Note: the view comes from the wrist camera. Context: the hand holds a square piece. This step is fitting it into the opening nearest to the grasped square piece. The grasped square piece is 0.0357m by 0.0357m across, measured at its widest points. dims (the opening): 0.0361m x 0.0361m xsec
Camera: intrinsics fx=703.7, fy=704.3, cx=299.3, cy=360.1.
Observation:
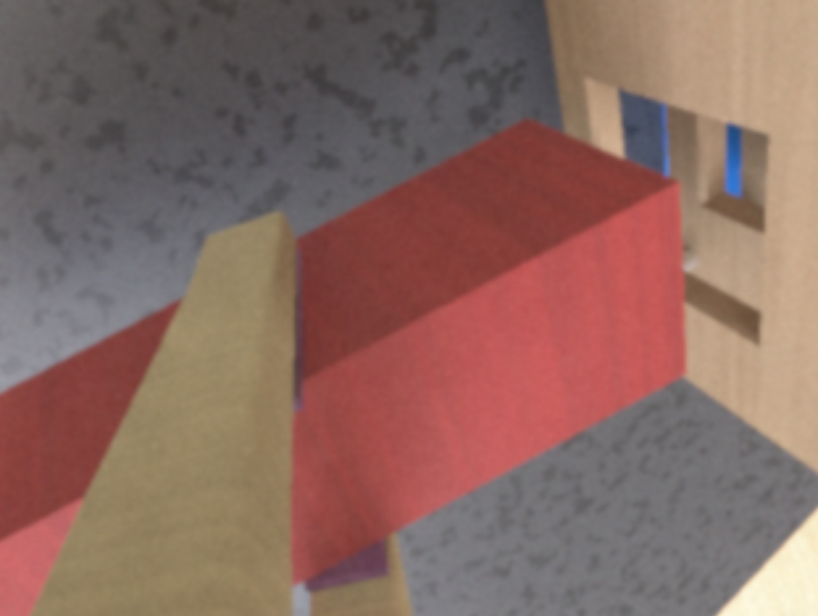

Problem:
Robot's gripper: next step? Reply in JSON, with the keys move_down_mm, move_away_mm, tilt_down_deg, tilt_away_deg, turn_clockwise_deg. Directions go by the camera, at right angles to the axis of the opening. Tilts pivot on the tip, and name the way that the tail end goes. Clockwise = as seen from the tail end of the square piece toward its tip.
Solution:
{"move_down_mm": 0.1, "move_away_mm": 0.0, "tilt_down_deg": 0, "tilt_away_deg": 0, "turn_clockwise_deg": 0}

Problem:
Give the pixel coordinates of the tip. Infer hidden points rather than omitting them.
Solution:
(604, 241)

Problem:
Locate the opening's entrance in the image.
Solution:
(669, 207)

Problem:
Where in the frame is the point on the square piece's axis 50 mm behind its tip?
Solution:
(341, 381)

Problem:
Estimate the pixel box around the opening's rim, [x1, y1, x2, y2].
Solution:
[589, 84, 762, 339]

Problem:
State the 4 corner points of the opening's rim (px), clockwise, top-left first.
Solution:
(589, 84), (762, 137), (754, 339), (608, 253)

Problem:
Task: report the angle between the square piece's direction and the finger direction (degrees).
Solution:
71.0°

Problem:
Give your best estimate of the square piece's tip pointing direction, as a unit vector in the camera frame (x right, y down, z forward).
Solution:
[0.88, -0.47, 0.04]

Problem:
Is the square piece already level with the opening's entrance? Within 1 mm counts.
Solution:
No

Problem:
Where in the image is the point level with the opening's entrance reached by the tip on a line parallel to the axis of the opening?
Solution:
(669, 207)

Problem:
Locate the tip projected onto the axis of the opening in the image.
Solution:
(604, 242)
